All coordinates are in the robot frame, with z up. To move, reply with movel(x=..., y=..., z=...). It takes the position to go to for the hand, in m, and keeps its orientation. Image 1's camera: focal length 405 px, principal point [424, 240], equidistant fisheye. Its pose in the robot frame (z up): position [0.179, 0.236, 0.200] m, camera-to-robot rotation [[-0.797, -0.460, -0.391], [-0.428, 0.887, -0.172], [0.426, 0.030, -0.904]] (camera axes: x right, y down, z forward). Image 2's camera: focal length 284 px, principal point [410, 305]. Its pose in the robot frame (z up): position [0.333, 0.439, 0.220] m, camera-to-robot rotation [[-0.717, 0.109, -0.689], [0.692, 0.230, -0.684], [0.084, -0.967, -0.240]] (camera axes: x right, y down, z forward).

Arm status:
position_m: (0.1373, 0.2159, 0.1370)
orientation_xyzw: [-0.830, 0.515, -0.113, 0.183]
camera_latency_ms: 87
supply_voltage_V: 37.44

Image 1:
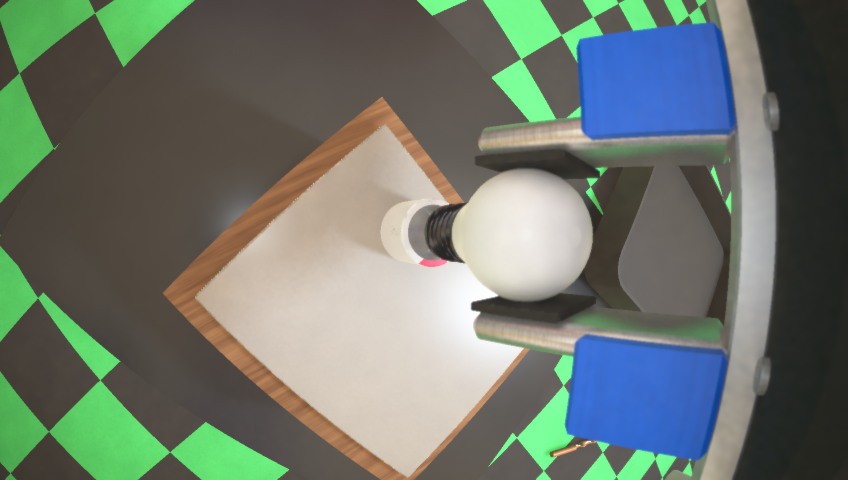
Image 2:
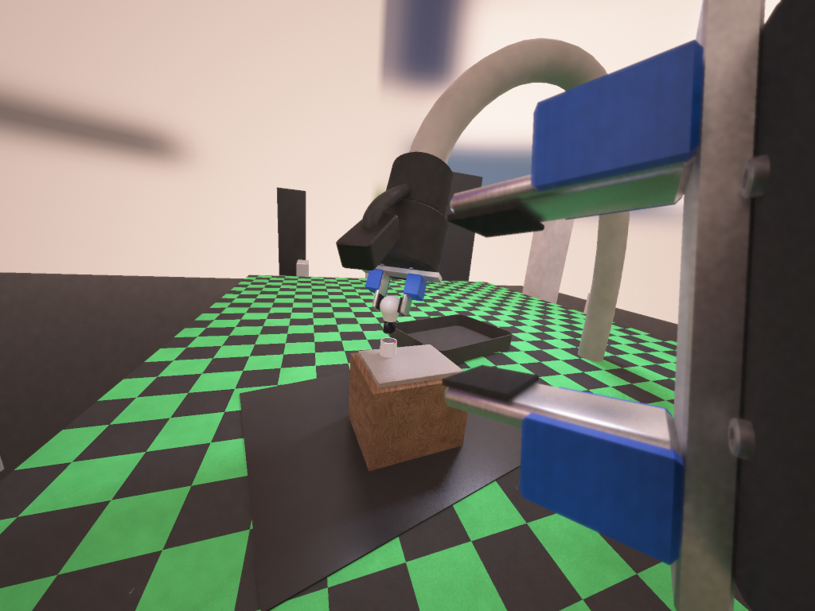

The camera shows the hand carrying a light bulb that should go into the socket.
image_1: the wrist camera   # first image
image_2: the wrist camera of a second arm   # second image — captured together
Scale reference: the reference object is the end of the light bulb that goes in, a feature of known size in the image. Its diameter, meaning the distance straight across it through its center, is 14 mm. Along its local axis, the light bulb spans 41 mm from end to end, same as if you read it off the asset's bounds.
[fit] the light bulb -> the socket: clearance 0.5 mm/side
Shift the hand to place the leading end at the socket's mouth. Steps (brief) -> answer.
Now at (0.1373, 0.2159, 0.1370)
Move by (-0.0008, -0.0003, -0.0099)
x: 0.1373 - 0.0008 = 0.1365
y: 0.2159 - 0.0003 = 0.2156
z: 0.1370 - 0.0099 = 0.1271
Answer: movel(x=0.1365, y=0.2156, z=0.1271)

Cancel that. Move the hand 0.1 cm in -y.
movel(x=0.1373, y=0.2149, z=0.1370)
